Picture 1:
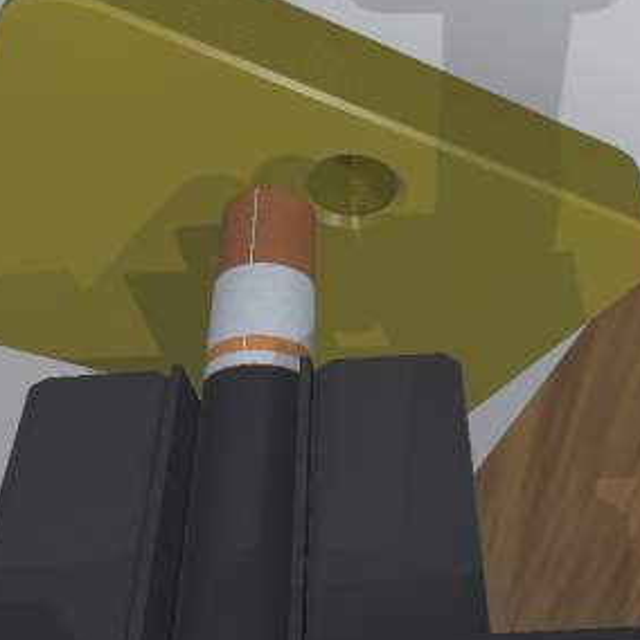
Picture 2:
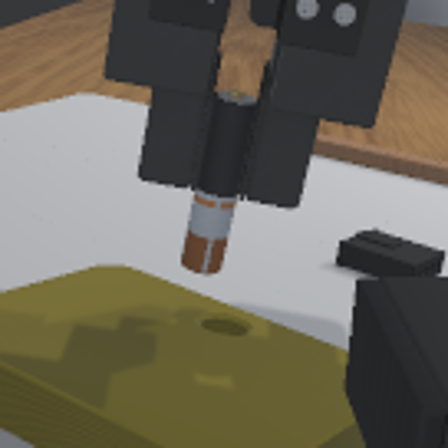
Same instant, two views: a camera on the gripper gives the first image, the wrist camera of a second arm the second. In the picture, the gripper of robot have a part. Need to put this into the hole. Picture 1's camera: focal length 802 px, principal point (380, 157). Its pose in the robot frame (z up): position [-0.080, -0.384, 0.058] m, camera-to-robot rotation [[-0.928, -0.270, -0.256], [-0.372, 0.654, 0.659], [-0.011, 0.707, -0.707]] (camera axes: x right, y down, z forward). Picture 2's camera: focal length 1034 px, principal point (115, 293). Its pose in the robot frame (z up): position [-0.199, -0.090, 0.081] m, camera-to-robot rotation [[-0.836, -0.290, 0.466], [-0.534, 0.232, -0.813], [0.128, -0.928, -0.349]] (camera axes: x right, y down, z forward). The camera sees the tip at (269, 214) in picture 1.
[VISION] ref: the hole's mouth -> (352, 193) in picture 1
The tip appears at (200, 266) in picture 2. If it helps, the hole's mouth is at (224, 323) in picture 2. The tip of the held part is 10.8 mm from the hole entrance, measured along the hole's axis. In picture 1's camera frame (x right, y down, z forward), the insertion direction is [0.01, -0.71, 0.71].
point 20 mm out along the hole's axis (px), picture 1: (345, 324)
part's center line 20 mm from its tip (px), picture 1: (258, 380)
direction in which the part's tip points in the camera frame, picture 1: [-0.04, -0.76, 0.64]
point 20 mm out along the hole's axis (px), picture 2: (238, 247)
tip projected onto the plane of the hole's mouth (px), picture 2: (193, 306)
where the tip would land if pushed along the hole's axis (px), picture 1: (279, 147)
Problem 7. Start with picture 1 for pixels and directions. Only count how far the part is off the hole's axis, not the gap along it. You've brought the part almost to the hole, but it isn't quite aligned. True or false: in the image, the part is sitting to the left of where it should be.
True
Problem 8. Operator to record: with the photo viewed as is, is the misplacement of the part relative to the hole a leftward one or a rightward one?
Leftward
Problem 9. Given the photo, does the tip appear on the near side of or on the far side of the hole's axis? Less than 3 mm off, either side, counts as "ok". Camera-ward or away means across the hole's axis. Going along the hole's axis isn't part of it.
near side
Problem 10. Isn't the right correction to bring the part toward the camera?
No
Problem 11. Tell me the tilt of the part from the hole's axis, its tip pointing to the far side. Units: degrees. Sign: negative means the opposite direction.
-4
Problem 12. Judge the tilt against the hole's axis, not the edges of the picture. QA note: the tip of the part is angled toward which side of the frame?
Left
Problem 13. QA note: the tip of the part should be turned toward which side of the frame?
Right
